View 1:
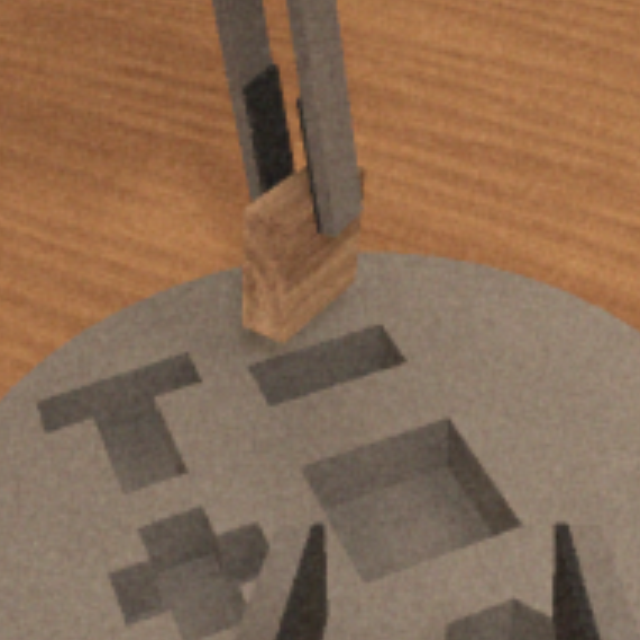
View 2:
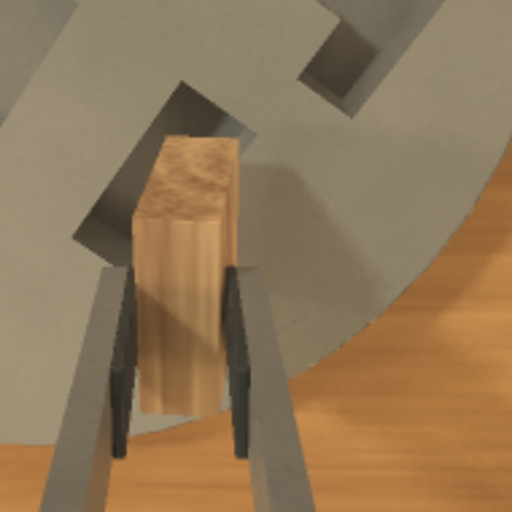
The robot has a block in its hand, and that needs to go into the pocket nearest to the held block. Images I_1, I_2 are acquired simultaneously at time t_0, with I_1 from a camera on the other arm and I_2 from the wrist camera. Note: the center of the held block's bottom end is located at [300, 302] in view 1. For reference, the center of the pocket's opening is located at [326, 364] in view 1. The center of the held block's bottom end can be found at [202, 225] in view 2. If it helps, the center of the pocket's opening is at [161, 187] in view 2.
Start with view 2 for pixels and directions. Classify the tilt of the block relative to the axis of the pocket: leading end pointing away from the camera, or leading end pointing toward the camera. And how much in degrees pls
toward, 6°
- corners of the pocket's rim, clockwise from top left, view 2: [181, 80], [257, 134], [143, 285], [70, 237]
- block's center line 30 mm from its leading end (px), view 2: [180, 311]
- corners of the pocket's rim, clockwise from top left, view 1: [246, 365], [381, 323], [408, 362], [269, 407]
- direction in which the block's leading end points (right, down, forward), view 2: [0.12, -0.46, 0.88]
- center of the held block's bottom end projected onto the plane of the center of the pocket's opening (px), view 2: [205, 198]
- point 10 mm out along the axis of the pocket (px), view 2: [158, 203]
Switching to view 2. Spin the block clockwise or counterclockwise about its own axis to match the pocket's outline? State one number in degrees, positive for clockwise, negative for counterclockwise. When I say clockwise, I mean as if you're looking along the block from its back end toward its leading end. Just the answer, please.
+35
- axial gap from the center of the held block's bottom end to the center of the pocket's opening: 0.0153 m
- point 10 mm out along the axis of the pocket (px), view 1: [324, 333]
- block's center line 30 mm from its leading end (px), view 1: [306, 200]
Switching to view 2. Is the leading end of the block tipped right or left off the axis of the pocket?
right
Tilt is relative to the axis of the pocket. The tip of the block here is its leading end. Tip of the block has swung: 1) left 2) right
2
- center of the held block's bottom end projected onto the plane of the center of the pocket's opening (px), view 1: [304, 349]
